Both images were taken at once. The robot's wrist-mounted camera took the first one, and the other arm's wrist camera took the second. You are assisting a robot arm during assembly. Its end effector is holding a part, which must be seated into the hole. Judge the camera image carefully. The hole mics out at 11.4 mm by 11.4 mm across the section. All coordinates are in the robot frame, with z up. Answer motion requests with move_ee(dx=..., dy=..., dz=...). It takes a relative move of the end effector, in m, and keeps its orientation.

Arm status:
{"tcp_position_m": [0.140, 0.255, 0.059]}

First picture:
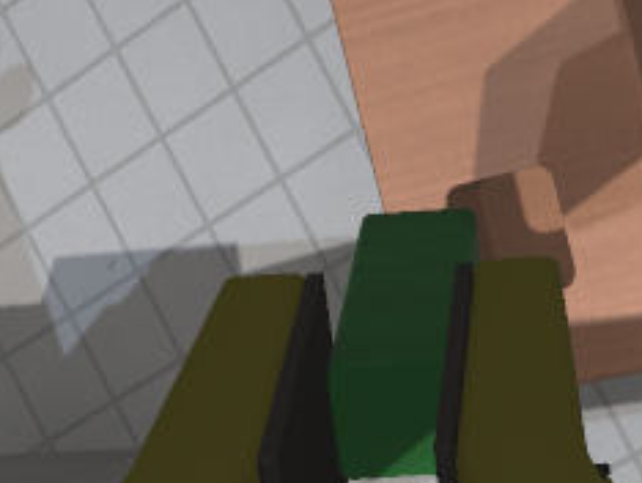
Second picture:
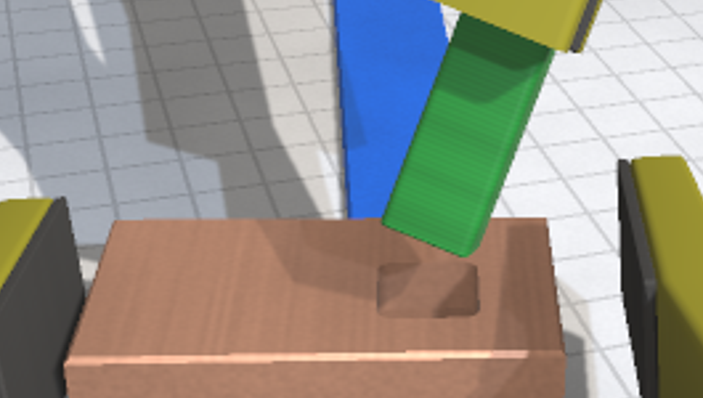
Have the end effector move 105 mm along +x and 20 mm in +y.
move_ee(dx=0.105, dy=0.020, dz=0.000)
